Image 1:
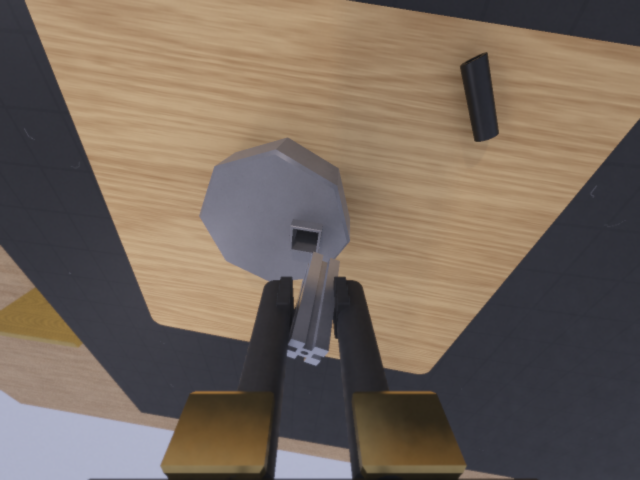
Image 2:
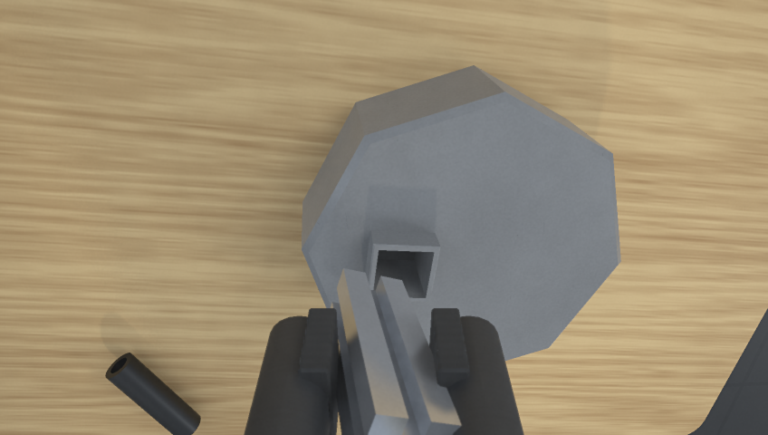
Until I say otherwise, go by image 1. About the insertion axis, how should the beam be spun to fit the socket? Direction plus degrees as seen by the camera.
CCW 12°
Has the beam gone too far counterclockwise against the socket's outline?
No
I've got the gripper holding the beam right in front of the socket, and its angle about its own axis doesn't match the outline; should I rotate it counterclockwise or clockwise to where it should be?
Rotate it 12° counterclockwise.
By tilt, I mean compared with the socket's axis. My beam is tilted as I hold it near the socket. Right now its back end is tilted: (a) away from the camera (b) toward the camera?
a
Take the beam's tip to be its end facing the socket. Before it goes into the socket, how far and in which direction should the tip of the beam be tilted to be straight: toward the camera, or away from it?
6° away from the camera
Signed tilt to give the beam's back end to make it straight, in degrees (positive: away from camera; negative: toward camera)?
-6°
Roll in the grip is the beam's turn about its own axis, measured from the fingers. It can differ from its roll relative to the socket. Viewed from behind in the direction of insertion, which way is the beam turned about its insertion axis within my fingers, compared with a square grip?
Clockwise
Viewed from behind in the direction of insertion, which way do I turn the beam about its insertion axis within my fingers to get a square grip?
Anticlockwise
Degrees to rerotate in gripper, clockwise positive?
-18°
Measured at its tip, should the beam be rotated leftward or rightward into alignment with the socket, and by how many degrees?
Leftward, 2°
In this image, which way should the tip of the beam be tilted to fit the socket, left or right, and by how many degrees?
Left, 2 degrees
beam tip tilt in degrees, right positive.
2
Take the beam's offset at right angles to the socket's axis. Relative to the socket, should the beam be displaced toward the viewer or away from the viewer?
Toward the viewer
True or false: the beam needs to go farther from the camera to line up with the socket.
False
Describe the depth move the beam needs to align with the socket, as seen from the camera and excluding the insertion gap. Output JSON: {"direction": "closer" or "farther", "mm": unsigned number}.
{"direction": "closer", "mm": 2.2}
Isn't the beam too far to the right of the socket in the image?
Yes
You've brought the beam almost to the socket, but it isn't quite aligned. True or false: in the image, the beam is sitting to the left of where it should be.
False
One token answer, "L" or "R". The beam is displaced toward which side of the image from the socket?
R
